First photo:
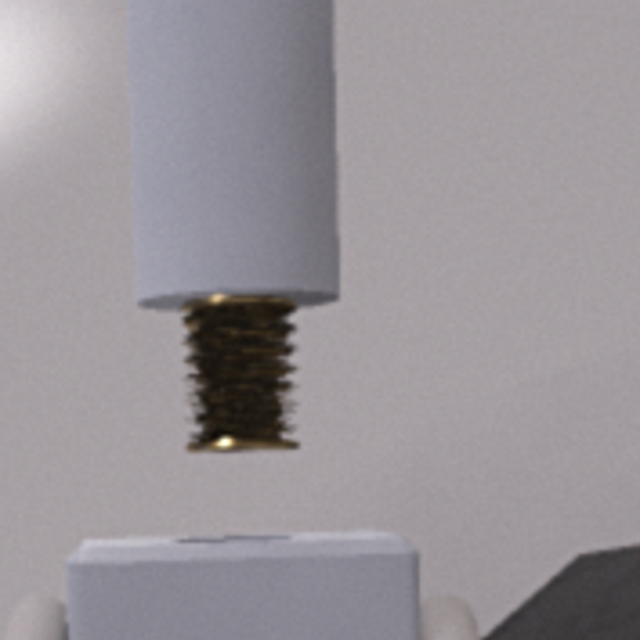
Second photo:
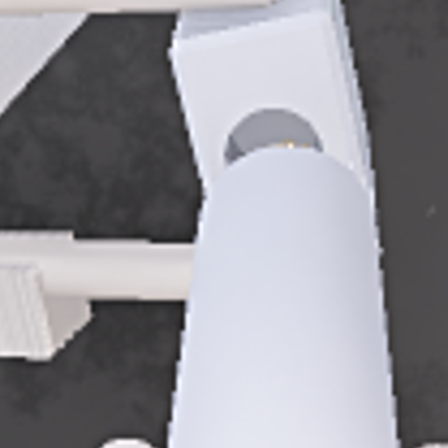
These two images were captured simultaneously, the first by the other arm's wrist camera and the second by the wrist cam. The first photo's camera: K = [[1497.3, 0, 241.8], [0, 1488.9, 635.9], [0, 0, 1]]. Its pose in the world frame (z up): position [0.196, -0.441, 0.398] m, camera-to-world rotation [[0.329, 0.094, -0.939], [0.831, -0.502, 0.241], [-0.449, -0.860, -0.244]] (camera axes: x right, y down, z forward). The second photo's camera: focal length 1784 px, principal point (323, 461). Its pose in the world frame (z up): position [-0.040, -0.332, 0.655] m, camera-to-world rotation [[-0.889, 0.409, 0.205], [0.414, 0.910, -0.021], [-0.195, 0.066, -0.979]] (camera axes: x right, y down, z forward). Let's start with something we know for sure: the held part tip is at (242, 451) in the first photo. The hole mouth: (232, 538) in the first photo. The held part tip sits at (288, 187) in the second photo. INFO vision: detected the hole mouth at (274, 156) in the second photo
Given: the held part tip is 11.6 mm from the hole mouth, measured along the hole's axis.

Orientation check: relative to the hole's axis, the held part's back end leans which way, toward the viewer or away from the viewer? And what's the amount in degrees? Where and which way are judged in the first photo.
0°

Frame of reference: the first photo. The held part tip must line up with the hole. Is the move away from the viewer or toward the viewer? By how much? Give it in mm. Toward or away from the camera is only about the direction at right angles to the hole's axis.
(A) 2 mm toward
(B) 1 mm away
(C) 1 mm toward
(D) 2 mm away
A

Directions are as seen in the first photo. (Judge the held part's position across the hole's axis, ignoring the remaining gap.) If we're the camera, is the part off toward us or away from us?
away from us
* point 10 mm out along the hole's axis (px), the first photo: (230, 463)
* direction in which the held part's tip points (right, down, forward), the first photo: [0.03, 0.99, 0.11]
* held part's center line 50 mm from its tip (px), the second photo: (286, 310)
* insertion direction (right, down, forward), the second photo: [-0.01, -0.47, 0.88]
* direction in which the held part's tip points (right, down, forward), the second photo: [-0.01, -0.47, 0.88]
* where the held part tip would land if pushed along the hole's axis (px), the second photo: (288, 164)
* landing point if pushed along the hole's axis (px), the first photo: (245, 537)
